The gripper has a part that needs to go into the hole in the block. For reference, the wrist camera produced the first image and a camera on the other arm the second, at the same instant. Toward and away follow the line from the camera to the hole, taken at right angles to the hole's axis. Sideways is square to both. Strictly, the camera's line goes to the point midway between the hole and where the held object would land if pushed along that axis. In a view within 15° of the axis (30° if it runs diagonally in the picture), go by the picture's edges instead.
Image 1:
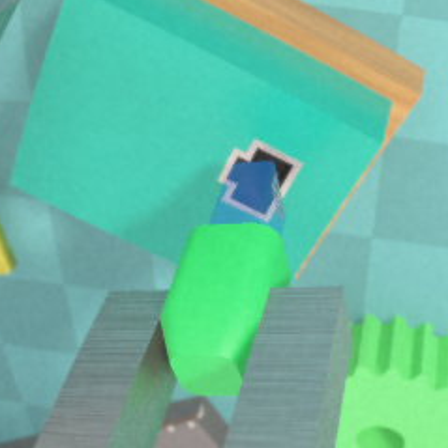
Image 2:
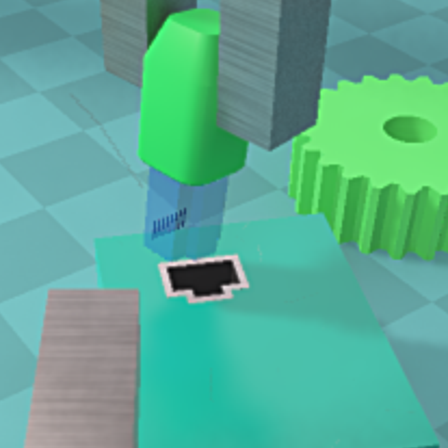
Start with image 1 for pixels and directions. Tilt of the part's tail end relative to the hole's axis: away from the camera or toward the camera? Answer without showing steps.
Away
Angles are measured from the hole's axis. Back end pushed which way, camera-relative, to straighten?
Toward the camera.
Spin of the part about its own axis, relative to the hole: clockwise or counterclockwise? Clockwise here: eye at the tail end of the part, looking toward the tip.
Counterclockwise
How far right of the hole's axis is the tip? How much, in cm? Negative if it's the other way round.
0.04
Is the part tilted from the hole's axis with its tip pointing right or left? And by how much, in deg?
Left, 3.7°
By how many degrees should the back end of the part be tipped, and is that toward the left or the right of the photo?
3.7°, toward the left.
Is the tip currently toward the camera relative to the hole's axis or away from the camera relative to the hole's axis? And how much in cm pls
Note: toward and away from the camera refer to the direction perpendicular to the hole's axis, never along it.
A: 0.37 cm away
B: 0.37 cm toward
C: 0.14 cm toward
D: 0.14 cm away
B
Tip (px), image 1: [260, 189]
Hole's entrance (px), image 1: [261, 182]
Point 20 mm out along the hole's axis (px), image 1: [231, 253]
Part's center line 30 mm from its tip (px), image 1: [218, 335]
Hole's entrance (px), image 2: [203, 275]
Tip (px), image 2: [181, 243]
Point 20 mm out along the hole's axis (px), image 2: [205, 176]
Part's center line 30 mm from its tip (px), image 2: [201, 67]
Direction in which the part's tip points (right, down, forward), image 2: [-0.09, 0.77, 0.64]
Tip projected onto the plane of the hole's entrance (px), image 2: [181, 277]
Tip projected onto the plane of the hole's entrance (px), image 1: [270, 166]
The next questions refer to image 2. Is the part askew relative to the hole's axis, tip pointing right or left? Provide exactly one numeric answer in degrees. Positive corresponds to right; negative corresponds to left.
-5.4
